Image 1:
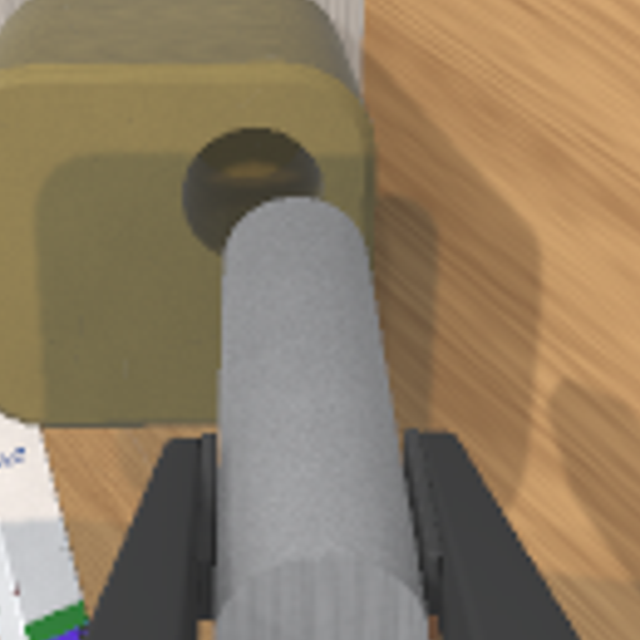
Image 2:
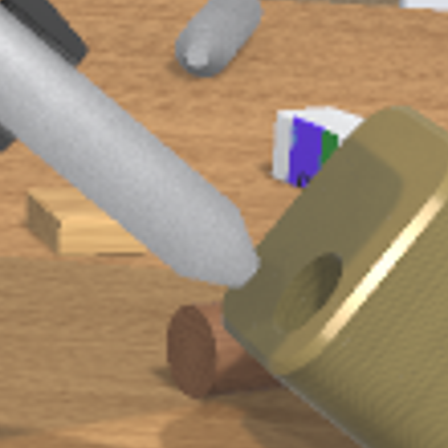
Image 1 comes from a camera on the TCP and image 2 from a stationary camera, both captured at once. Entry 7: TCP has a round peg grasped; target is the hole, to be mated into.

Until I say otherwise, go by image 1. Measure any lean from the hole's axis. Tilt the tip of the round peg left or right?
Left
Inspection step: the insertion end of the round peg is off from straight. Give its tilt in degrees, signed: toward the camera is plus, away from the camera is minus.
5.9°
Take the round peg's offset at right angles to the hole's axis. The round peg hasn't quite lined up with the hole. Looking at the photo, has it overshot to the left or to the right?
It has overshot to the right.
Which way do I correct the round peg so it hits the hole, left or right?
left
